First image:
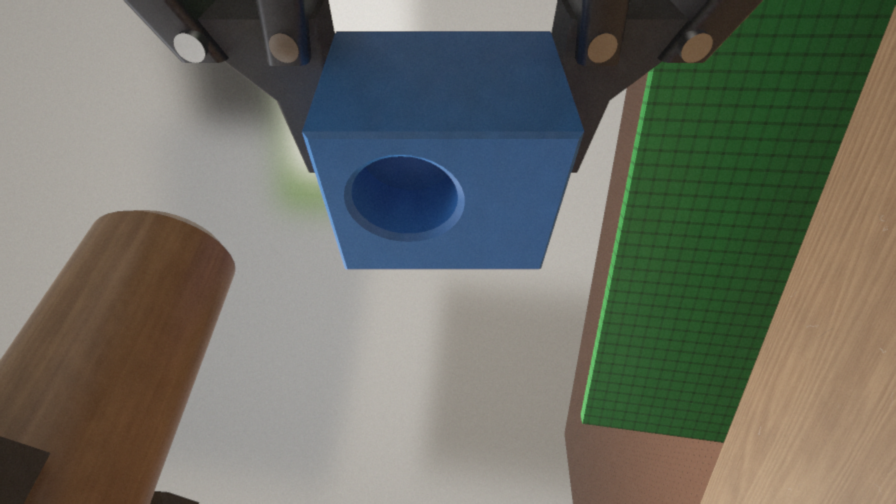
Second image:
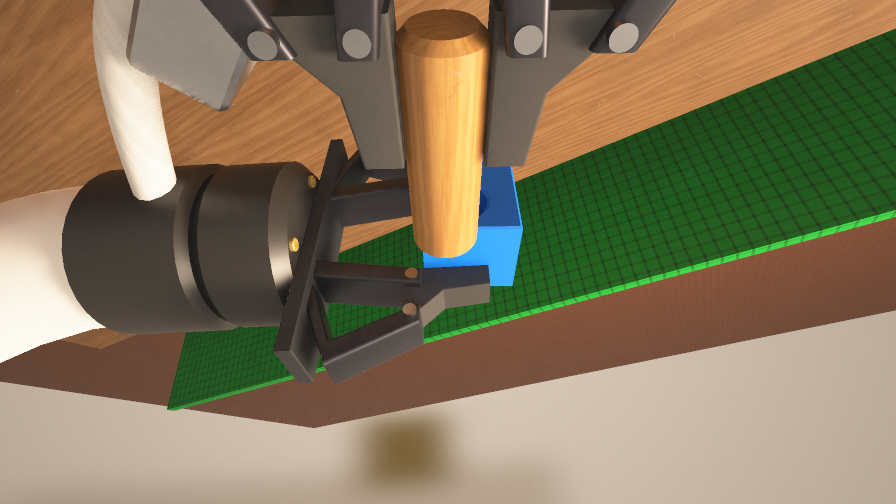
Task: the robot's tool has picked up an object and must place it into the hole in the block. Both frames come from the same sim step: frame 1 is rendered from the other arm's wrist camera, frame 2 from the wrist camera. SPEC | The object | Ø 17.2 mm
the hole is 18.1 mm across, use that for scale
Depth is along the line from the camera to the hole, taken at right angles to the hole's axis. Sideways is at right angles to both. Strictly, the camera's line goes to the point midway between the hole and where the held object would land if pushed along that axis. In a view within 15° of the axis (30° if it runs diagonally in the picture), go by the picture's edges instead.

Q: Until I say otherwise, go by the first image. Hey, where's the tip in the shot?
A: (173, 243)
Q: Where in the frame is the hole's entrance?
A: (404, 203)
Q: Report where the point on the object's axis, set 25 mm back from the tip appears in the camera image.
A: (77, 432)
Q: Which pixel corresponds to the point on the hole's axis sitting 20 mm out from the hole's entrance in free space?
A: (396, 304)
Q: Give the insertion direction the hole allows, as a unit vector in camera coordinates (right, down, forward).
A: [0.00, -0.79, 0.61]
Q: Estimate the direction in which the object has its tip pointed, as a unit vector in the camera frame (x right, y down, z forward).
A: [0.00, -0.79, 0.61]
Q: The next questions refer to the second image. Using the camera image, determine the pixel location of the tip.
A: (445, 238)
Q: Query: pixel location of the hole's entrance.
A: (461, 199)
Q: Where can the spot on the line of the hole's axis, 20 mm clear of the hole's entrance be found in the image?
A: (462, 151)
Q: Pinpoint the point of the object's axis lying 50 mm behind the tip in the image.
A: (442, 55)
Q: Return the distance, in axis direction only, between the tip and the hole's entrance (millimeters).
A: 13.7 mm
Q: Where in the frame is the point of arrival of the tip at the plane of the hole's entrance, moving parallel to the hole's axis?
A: (446, 269)
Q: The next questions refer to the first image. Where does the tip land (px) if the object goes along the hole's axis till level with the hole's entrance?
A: (207, 176)
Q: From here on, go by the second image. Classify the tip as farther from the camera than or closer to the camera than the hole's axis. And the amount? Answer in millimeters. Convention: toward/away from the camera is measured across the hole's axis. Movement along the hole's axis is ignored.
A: closer, 31.0 mm
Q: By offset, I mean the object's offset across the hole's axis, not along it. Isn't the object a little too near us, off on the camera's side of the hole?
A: Yes
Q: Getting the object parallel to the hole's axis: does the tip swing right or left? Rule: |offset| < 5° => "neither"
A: neither
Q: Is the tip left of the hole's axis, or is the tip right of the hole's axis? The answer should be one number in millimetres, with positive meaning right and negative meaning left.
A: -4.9
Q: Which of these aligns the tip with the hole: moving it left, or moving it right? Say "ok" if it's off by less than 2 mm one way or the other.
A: right
